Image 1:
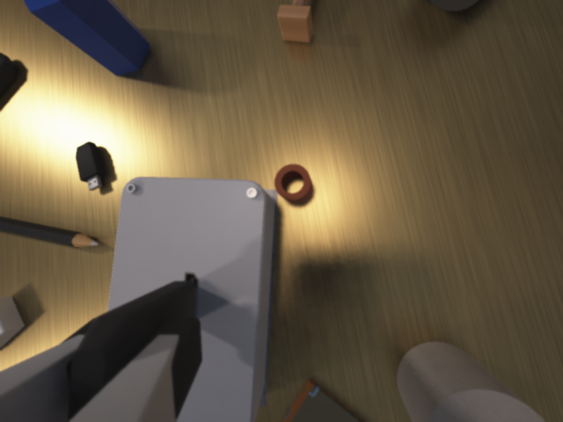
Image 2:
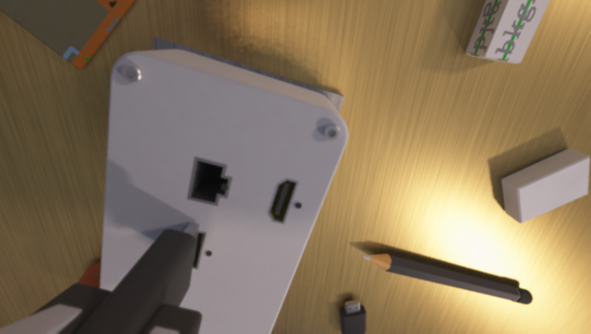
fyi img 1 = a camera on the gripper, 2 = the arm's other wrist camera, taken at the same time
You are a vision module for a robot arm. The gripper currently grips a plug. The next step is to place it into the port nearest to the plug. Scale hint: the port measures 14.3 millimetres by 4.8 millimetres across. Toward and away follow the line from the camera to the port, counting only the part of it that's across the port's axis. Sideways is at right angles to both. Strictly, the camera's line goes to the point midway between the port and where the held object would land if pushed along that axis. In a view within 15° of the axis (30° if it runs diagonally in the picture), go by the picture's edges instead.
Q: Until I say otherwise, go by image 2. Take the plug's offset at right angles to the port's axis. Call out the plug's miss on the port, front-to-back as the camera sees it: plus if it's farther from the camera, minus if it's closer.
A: -3 mm

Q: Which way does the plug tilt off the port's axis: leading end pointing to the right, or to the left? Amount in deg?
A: 5.7 degrees right

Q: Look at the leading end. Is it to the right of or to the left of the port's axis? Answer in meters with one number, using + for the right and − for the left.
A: -0.002
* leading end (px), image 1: (192, 303)
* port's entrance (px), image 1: (190, 292)
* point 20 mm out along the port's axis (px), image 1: (158, 309)
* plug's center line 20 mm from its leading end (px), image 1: (166, 323)
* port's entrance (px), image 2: (192, 249)
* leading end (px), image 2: (190, 240)
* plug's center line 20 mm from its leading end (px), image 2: (157, 290)
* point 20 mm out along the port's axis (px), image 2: (169, 302)
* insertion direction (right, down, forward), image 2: [-0.04, -0.40, 0.91]
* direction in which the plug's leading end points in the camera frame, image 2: [0.06, -0.37, 0.93]
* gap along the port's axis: 0.000 m
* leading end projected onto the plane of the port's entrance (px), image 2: (190, 239)
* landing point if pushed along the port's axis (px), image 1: (192, 303)

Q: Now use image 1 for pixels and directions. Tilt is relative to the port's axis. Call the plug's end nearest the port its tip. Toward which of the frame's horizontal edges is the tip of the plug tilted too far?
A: Toward the top edge

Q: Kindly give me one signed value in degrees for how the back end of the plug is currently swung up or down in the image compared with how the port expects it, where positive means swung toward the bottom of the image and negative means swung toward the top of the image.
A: +3.3°
